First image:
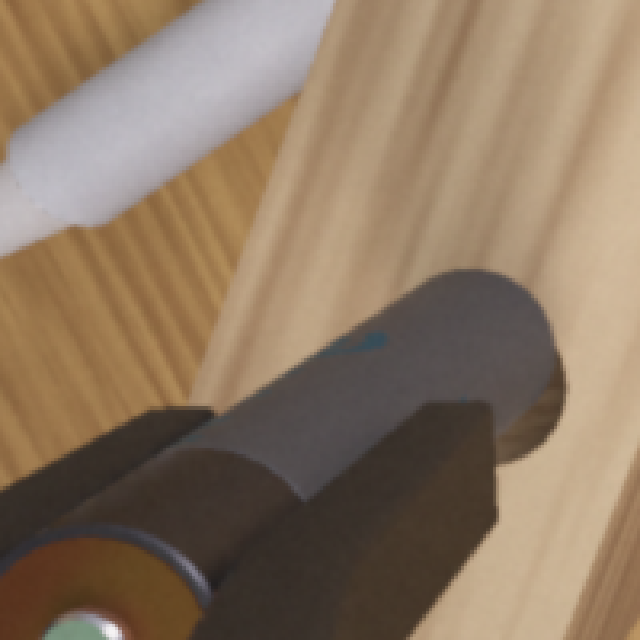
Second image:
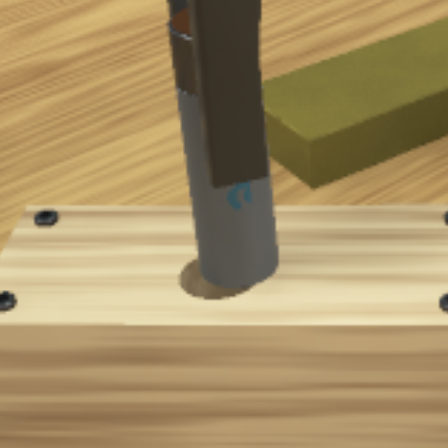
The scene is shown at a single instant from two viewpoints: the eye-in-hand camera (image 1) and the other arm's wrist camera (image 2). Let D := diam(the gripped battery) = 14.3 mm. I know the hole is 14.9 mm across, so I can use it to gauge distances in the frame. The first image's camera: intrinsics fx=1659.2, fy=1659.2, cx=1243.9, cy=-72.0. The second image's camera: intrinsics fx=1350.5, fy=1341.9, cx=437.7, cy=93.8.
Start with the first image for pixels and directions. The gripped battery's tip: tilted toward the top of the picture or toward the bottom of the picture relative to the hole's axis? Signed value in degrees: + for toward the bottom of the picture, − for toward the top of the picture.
0

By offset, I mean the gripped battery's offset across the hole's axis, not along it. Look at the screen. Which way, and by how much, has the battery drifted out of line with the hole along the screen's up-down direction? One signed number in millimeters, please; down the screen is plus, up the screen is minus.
-3.7 mm

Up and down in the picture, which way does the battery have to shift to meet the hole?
Down

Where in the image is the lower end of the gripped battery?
(474, 347)

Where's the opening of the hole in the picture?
(481, 385)

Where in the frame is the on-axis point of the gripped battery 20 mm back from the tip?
(358, 438)

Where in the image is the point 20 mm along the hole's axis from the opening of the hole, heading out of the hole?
(368, 481)

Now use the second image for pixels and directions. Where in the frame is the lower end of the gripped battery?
(239, 266)

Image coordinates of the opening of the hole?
(220, 274)

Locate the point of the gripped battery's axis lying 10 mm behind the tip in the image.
(234, 220)

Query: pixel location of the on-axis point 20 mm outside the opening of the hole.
(208, 181)

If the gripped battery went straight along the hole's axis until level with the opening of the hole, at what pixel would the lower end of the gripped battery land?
(240, 269)

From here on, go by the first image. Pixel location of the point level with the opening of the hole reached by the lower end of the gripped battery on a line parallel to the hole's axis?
(477, 344)
